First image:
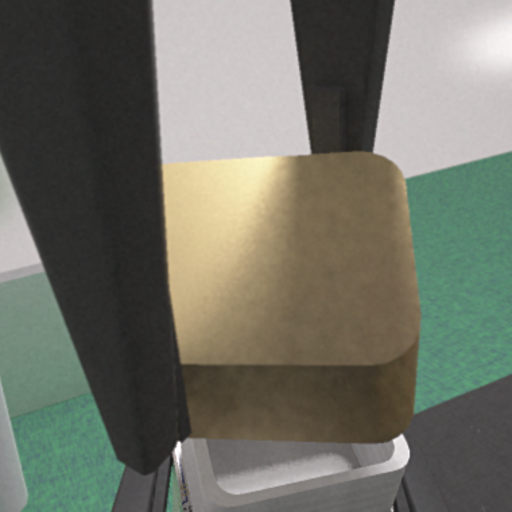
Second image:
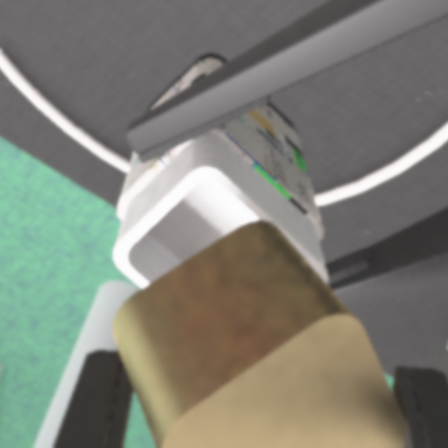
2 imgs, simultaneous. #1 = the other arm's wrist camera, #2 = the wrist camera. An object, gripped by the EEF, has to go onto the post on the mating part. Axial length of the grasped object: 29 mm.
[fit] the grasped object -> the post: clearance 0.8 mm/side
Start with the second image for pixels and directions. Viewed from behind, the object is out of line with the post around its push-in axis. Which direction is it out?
Clockwise
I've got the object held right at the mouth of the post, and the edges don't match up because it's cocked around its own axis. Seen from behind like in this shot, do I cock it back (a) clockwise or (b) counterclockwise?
b
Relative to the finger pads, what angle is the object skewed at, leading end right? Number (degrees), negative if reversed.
-23
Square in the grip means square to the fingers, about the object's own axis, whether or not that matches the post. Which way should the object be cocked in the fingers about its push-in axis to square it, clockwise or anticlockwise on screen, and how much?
clockwise, 28°
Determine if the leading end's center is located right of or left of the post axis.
Right
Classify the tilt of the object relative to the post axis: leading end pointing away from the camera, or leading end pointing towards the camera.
Towards
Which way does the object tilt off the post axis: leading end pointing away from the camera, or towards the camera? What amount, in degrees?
Towards, 4°
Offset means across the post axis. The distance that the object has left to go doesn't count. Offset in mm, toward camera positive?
-3.3 mm
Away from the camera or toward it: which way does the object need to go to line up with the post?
toward
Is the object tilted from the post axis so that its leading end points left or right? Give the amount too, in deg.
Left, 21°
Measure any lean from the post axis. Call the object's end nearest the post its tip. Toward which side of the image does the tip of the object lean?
Left
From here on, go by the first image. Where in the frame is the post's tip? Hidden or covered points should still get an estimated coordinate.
(290, 414)
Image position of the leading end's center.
(280, 339)
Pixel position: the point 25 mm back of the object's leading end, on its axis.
(258, 262)
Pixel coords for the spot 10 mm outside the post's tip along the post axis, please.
(296, 379)
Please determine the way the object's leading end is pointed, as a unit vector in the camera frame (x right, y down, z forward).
[0.18, 0.65, 0.73]
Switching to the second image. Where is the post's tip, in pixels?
(222, 267)
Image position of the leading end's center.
(232, 340)
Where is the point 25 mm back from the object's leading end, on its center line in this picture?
(291, 440)
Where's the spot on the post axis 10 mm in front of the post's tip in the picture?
(222, 293)
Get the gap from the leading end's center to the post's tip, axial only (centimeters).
2.04 cm
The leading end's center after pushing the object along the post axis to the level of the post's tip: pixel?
(230, 281)
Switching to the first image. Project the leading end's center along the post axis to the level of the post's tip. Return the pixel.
(270, 413)
